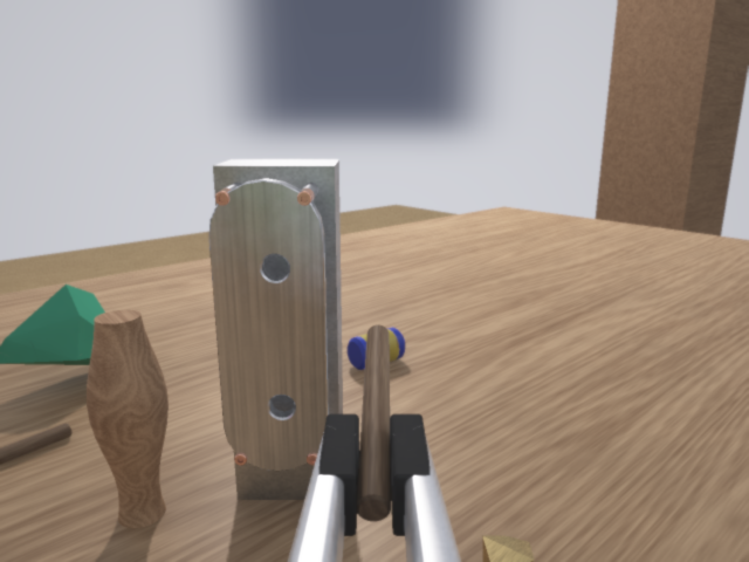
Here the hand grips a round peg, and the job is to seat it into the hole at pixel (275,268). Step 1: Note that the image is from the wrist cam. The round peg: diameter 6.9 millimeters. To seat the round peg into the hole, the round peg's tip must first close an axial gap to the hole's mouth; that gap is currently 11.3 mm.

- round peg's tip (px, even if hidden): x=378, y=333
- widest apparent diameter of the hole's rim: 27 px
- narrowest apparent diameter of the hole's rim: 26 px
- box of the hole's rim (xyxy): [261, 255, 288, 281]
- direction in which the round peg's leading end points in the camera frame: [0.02, -0.38, 0.92]
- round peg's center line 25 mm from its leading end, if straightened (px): x=378, y=366
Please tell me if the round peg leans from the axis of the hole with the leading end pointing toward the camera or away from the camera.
toward
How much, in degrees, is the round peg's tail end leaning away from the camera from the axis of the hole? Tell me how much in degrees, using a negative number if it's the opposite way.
7
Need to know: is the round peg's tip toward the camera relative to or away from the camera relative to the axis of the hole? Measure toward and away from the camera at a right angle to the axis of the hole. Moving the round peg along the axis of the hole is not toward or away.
away
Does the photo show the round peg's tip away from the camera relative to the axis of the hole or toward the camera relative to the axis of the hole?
away
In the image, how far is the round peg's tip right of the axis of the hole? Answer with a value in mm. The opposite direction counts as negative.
36.7
